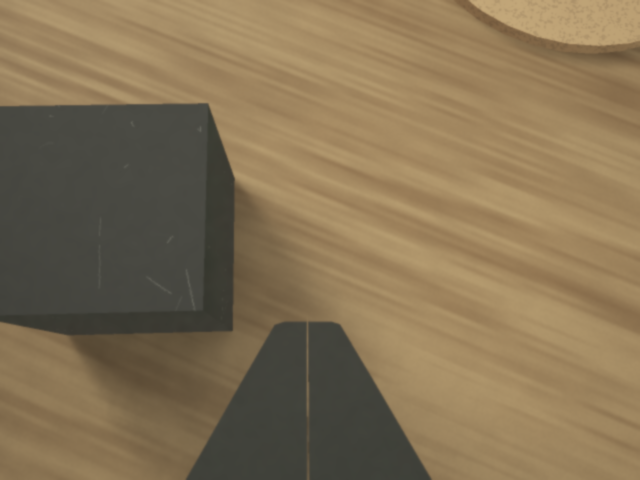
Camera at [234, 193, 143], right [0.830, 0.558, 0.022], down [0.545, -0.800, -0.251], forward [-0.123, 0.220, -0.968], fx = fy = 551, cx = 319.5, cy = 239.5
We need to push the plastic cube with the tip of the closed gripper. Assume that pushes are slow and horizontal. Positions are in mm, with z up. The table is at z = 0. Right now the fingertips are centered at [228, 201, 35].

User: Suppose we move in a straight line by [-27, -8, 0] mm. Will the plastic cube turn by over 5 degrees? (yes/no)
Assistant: yes

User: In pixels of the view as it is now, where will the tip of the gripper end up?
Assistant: [172, 285]

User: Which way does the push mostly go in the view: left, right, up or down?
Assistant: left

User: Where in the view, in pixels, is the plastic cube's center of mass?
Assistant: [129, 232]
